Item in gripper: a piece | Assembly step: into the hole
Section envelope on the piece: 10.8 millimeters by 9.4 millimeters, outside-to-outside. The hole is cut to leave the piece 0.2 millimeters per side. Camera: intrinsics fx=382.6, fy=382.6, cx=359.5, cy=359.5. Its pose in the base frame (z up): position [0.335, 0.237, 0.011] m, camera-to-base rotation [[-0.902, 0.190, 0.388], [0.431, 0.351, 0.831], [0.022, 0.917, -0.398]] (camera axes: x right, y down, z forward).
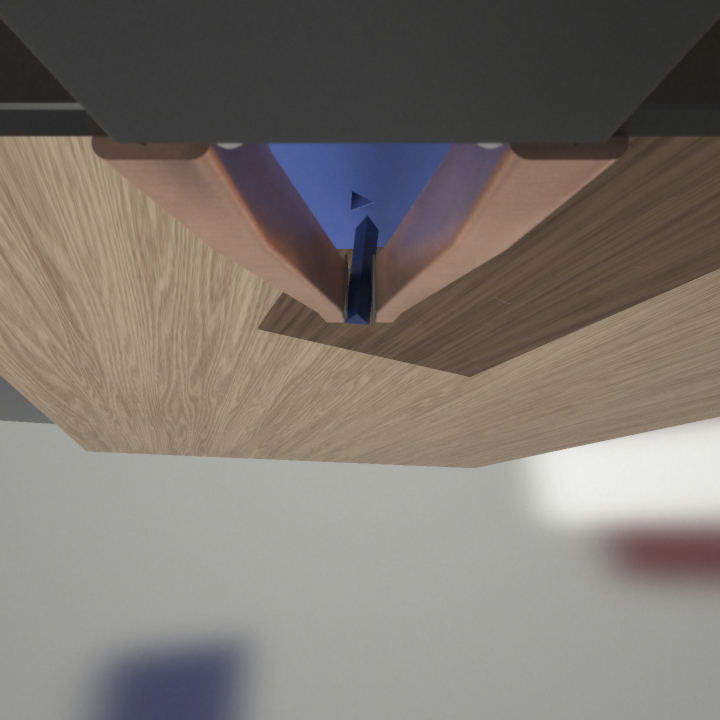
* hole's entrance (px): (358, 201)
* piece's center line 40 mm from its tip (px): (359, 300)
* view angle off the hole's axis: 44.1°
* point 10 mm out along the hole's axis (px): (359, 218)
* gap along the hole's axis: 7 mm
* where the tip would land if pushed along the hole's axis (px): (366, 213)
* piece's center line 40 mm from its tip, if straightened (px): (370, 298)
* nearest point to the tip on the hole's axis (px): (359, 213)
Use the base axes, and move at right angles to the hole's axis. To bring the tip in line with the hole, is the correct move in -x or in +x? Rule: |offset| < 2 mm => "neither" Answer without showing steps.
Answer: neither
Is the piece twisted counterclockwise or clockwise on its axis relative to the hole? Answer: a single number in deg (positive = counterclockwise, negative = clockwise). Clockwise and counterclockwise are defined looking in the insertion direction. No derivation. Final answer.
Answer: -25.6
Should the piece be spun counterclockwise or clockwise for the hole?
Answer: Counterclockwise
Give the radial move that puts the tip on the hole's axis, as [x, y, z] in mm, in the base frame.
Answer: [0.5, -7.8, 0.0]
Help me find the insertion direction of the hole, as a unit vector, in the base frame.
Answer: [0.00, 0.00, -1.00]
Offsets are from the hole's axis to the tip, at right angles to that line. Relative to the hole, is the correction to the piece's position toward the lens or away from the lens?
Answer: Toward the lens
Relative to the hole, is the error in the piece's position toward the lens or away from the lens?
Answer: Away from the lens
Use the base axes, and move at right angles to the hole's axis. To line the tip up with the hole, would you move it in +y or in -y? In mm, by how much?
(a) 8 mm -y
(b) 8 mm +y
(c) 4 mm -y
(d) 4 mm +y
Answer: a
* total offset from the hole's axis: 8 mm
